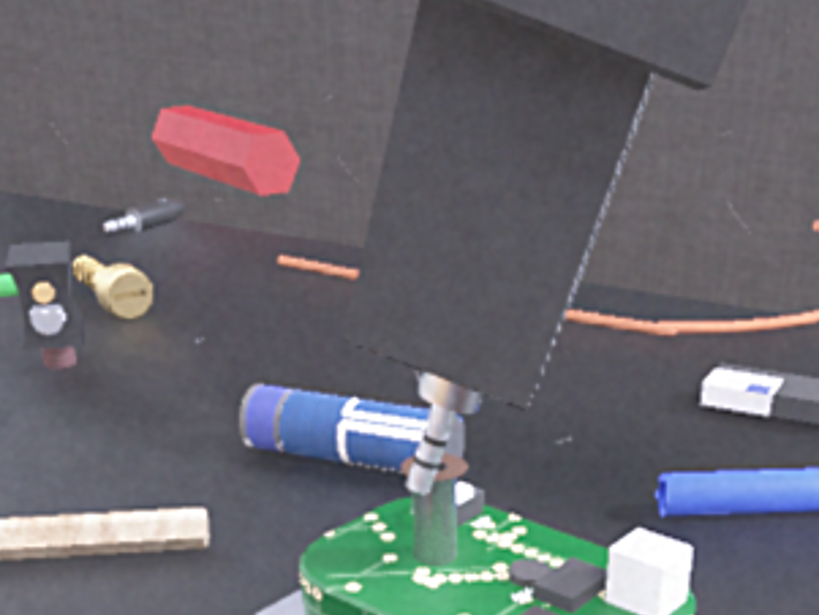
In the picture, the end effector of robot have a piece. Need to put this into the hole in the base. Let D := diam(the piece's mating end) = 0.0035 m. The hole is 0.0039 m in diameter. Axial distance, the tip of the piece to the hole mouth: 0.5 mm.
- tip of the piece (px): [416, 490]
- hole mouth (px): [434, 466]
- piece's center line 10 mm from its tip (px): [438, 426]
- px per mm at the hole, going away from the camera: 2.8
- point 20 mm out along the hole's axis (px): [432, 334]
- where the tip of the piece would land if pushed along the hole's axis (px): [416, 494]

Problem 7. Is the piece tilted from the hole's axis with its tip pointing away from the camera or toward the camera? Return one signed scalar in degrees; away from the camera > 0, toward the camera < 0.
-3

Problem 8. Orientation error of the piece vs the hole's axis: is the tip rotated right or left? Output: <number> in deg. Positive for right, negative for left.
-19

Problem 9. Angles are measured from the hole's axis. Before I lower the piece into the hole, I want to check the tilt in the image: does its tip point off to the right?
No

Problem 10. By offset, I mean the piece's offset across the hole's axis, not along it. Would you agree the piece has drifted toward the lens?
Yes
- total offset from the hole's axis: 10 mm
